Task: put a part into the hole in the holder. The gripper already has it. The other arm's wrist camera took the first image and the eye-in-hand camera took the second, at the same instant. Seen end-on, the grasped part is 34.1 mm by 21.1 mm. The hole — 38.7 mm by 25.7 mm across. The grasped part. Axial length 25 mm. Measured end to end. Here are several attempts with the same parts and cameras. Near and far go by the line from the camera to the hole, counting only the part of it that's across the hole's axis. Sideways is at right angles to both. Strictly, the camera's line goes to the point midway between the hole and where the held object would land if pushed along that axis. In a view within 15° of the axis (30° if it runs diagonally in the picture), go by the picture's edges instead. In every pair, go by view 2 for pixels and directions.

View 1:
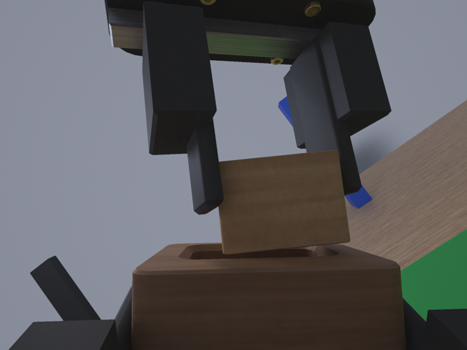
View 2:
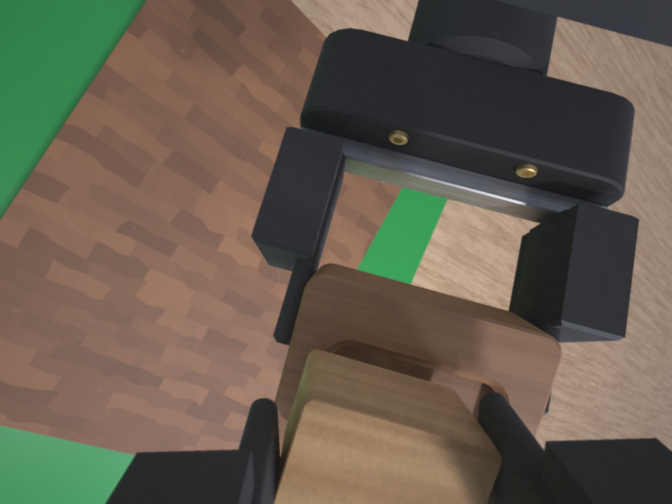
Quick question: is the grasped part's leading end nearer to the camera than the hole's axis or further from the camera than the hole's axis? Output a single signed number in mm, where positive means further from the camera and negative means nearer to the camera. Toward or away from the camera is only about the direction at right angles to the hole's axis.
-4
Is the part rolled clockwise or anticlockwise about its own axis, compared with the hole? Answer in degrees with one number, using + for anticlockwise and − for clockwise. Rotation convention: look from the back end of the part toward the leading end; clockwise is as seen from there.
-2
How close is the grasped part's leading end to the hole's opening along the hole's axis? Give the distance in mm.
2 mm

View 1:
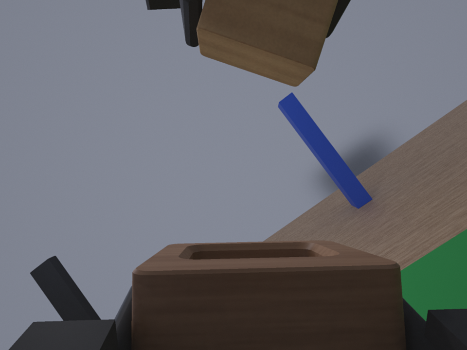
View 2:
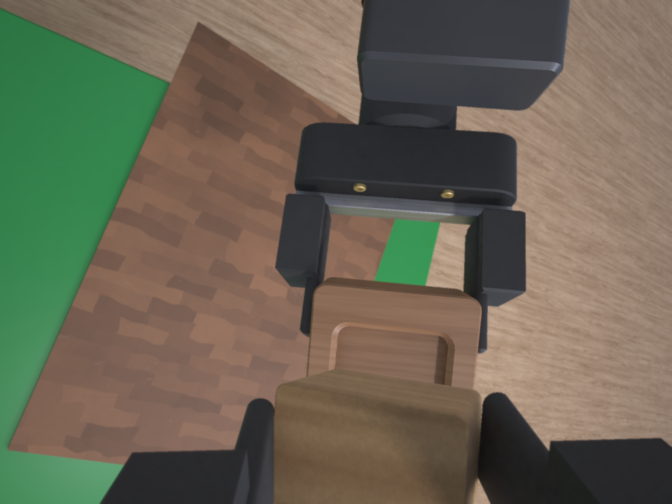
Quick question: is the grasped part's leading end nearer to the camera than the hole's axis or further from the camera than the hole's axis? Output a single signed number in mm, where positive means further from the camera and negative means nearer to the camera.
-4
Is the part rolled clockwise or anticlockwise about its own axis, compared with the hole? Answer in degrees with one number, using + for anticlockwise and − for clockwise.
2
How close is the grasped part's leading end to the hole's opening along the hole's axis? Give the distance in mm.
56 mm

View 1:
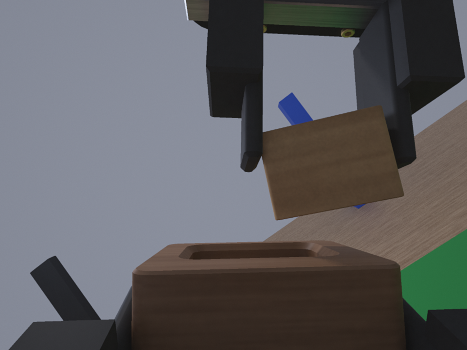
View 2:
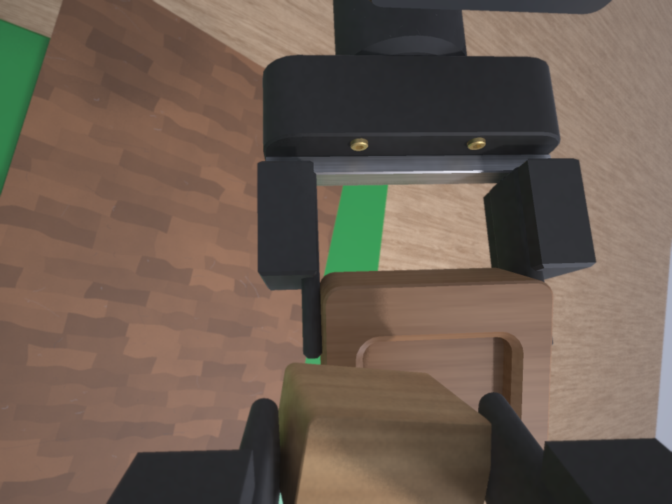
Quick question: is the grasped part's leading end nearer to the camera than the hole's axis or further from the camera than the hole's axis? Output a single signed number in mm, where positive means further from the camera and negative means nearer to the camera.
-11
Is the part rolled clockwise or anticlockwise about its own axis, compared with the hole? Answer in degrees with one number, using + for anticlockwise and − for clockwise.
-11
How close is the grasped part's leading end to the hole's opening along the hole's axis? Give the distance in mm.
12 mm

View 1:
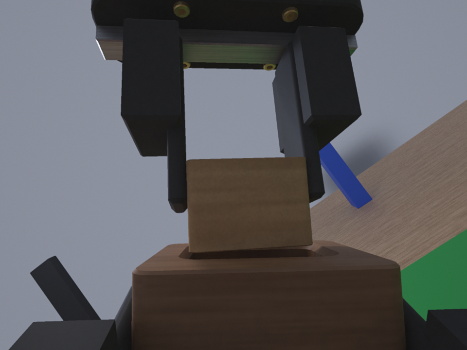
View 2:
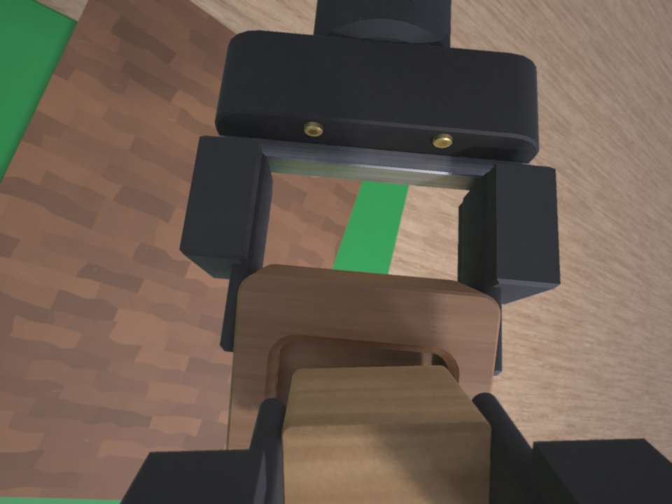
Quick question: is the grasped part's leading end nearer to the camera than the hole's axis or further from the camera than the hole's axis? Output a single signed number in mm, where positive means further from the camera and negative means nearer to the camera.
1
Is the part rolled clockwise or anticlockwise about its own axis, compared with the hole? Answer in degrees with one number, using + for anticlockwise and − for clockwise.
6
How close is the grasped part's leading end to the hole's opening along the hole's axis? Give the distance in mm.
1 mm

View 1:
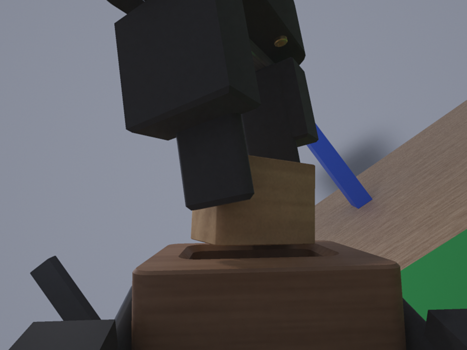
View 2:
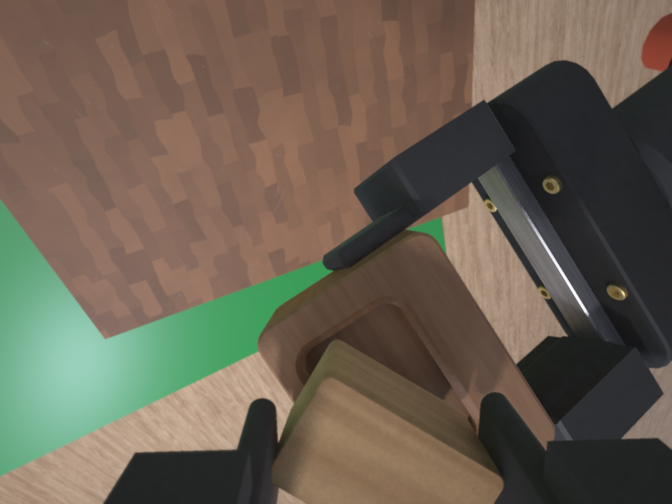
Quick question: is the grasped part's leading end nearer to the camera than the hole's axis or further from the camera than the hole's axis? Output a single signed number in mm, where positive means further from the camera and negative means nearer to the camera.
2
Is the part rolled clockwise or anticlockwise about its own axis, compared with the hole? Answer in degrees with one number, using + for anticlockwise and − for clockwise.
27
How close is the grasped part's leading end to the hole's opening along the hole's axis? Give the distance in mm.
2 mm

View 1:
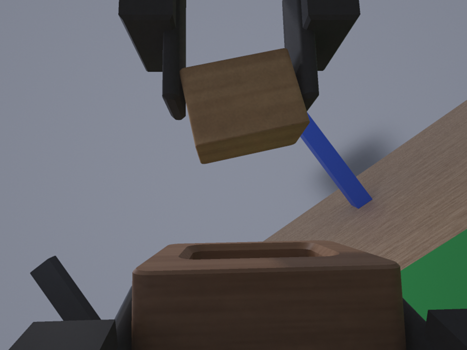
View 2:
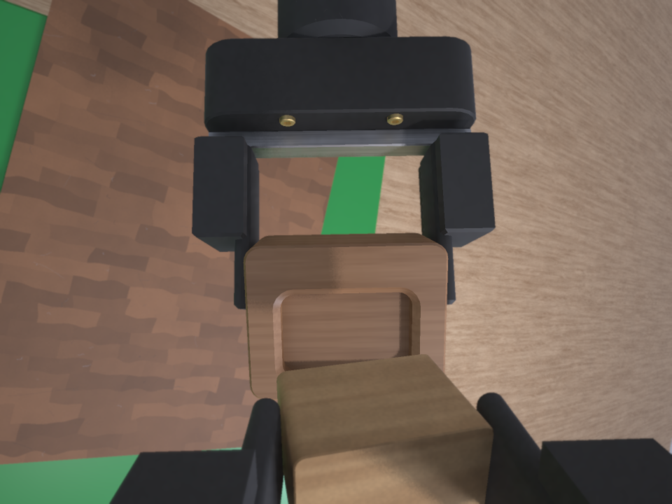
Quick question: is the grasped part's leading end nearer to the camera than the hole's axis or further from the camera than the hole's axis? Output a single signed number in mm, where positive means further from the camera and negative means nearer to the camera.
3
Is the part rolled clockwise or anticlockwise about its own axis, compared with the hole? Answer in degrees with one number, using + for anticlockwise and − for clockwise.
0
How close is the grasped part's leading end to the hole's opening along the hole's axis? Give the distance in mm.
32 mm
